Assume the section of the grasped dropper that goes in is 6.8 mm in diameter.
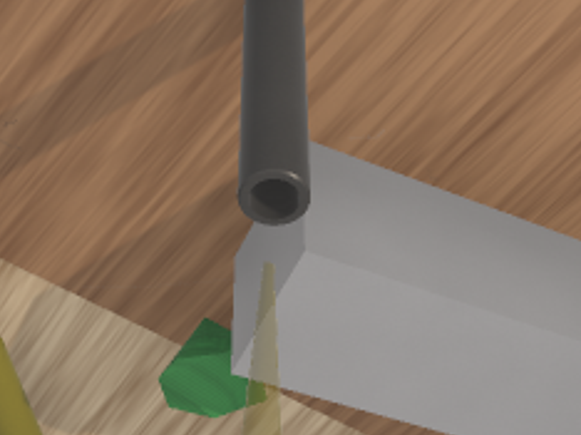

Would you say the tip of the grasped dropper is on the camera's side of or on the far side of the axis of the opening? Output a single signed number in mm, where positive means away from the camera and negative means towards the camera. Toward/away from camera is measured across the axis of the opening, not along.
-12.1

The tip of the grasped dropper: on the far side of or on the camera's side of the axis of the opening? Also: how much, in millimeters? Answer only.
camera's side, 12.1 mm

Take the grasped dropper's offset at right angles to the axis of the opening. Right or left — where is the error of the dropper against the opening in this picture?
Left

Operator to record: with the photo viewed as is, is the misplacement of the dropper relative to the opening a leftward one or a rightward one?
Leftward
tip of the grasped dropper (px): [268, 265]
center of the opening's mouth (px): [274, 199]
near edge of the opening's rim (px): [274, 178]
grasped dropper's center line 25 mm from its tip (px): [262, 415]
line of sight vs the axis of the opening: 39°
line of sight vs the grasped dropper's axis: 43°
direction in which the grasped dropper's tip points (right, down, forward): [-0.09, -0.68, 0.73]
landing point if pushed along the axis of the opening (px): [269, 134]
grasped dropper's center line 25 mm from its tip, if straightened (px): [267, 412]
